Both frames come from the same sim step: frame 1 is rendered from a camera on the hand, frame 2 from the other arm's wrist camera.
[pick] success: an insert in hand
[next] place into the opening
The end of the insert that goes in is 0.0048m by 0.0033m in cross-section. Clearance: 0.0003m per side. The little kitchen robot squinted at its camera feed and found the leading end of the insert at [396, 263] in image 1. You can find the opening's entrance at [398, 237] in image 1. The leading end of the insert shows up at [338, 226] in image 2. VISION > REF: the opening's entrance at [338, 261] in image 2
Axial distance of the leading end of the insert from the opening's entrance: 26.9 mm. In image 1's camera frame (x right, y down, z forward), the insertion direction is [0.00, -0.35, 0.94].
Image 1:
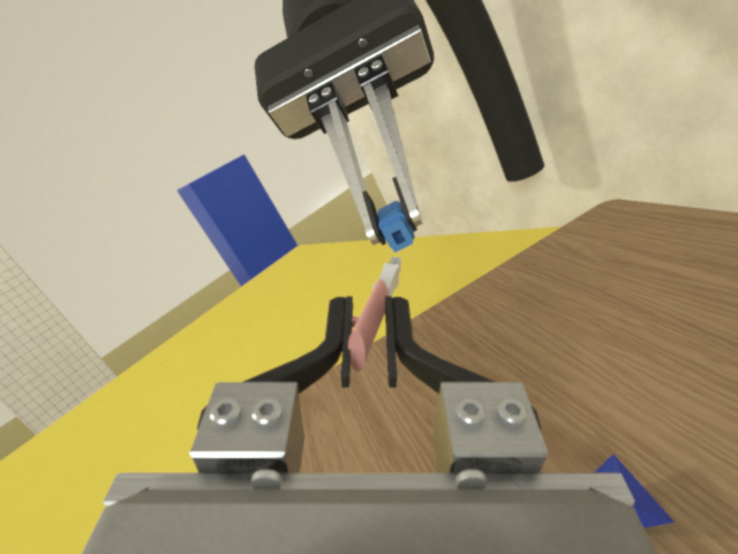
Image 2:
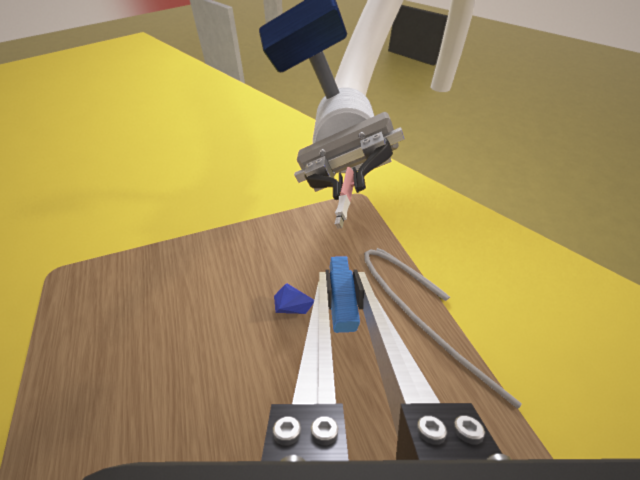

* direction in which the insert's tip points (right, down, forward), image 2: [-0.22, 0.76, -0.61]
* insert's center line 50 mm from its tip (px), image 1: [357, 349]

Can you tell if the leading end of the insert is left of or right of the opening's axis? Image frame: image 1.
left

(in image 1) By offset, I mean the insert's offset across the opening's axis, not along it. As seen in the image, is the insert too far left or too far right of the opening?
Too far left

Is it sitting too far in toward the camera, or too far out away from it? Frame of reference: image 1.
Too far out away from it

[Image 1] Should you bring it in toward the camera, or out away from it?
In toward the camera

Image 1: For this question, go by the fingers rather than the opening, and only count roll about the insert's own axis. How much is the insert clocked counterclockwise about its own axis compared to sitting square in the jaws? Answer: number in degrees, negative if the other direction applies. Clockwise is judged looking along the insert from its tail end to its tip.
1
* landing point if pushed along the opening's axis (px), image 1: [392, 242]

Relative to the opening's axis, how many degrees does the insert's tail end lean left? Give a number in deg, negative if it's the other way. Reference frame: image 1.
16

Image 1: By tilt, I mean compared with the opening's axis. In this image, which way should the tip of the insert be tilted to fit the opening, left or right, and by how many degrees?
Left, 16 degrees
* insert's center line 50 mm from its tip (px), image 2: [350, 174]

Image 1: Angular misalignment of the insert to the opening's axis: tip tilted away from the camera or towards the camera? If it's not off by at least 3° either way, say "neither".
towards
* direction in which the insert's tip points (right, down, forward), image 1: [0.25, -0.46, 0.85]
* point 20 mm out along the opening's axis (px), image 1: [402, 251]
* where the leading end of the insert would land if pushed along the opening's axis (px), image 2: [343, 262]

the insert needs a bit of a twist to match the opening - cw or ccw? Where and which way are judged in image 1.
ccw
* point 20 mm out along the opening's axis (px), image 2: [334, 234]
